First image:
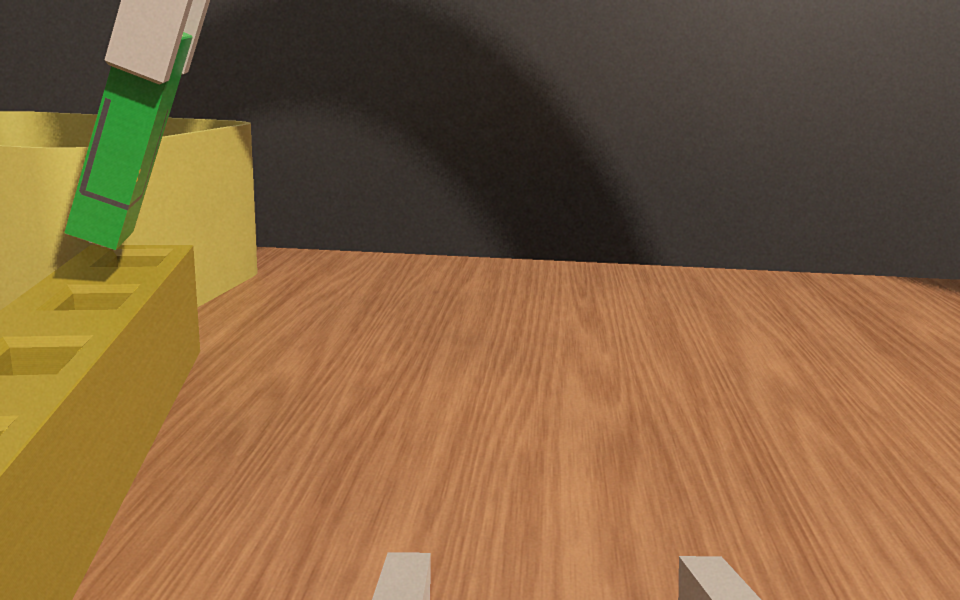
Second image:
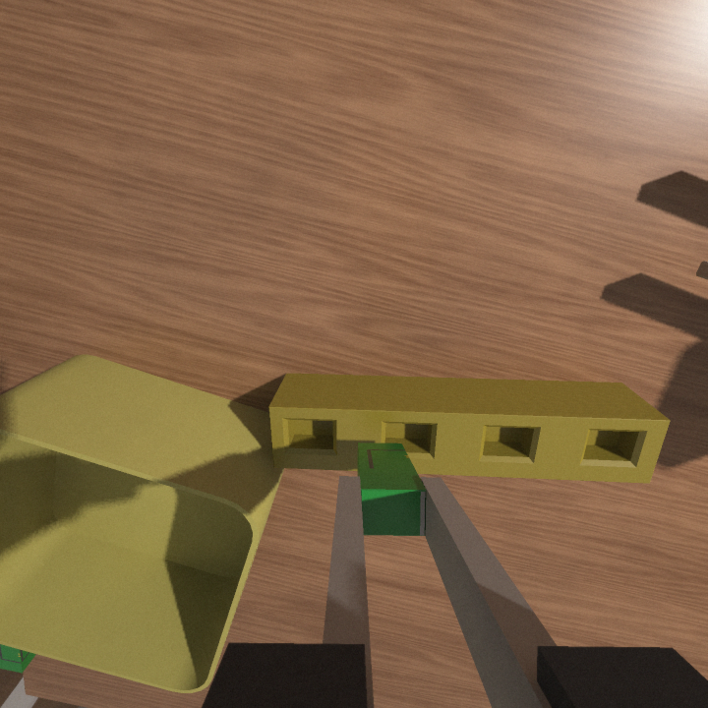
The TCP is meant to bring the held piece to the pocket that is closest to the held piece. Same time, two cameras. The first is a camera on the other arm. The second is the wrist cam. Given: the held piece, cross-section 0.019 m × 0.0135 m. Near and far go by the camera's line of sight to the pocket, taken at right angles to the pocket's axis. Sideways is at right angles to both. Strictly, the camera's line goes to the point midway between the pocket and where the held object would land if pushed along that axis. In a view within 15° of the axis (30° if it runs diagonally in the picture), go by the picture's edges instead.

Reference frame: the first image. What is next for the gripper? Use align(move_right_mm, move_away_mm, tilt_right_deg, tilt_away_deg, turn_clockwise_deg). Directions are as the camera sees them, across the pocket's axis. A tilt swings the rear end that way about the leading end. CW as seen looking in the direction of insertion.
align(-3.8, -12.8, -19, 10, 0)

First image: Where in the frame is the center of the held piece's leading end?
(100, 233)

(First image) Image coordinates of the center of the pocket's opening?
(90, 296)

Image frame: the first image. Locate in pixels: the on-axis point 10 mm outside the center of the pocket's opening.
(87, 260)

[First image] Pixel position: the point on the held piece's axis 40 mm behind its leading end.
(139, 97)

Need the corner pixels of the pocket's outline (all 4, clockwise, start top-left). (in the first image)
(46, 308), (72, 286), (131, 285), (111, 307)

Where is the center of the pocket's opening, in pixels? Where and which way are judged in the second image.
(408, 440)

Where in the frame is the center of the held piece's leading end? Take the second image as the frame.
(379, 458)

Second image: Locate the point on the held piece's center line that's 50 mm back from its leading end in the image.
(390, 500)

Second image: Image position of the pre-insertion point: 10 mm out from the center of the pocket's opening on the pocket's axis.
(409, 453)

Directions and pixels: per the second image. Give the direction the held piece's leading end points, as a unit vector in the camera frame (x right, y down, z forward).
[0.00, -0.01, 1.00]

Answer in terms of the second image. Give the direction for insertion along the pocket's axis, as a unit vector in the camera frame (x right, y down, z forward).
[0.06, -0.36, 0.93]

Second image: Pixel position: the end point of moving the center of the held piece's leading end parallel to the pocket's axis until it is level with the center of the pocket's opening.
(379, 439)

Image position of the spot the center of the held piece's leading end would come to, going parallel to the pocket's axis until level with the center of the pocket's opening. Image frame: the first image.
(104, 283)
